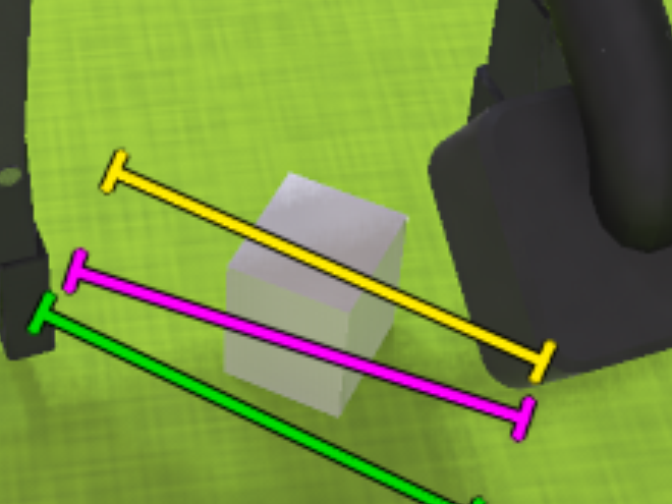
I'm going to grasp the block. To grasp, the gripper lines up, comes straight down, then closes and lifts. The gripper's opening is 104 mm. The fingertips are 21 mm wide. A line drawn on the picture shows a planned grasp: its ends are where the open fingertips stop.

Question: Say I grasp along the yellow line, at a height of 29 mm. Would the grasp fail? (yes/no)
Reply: no
